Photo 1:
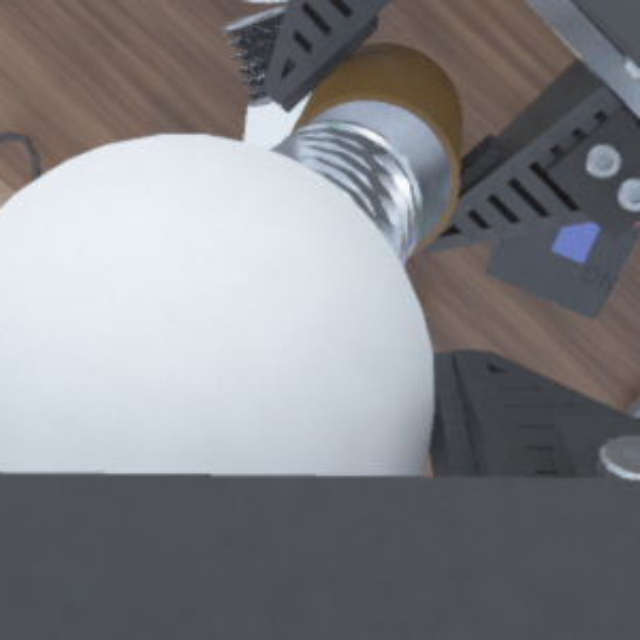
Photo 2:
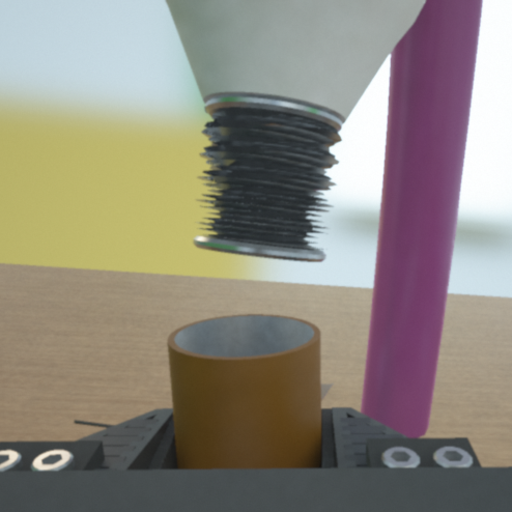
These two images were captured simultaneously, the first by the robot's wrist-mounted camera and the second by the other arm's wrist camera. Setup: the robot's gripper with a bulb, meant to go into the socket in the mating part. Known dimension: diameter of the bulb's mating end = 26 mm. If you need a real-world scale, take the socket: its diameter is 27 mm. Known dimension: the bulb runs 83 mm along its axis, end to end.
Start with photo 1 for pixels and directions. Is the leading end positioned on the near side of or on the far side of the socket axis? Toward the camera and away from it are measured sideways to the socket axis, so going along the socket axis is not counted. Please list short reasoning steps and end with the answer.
Photo 1: leading end at (342, 199), socket at (367, 180)
Photo 2: leading end at (259, 254), socket at (245, 333)
Let g be the gap along the axis, d the offset away from photo 1's camera, and s the offset to the right in photo 1
s ≈ -2.9 mm
In photo 1 it looks 3.8 mm out along the axis: 0.35 g + 0.93 d + 0.02 s = 3.8
In photo 2 it looks 14.9 mm out along the axis: 0.96 g + 0.27 d - 0.11 s = 14.9
Solving: g = 15.7 mm, d = -1.8 mm
So: near side
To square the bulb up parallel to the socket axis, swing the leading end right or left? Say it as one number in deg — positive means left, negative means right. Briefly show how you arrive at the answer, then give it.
Leading end at (342, 199)
50 mm back along its center line: (210, 352)
If it were straight, that would be at (289, 364)
The difference has a component of 80.5 px left
At about 9.14 px/mm, that's 80.5 / 9.14 = 8.8 mm
Its back end leans asin(8.8 / 50) = 10° that way, so its leading end points right
So: 10
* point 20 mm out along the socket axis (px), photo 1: (355, 226)
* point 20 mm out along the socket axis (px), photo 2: (240, 231)
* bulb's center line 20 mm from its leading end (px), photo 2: (271, 145)
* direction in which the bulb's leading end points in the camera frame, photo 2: [-0.12, 0.98, 0.13]
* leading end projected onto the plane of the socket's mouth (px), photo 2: (262, 333)
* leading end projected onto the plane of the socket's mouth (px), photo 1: (353, 164)
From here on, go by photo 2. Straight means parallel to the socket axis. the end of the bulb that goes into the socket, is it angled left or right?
left
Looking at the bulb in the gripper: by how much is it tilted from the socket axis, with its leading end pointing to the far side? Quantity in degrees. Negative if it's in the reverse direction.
-6
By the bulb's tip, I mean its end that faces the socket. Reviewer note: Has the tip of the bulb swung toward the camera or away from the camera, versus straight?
The tip has swung 6° toward the camera.
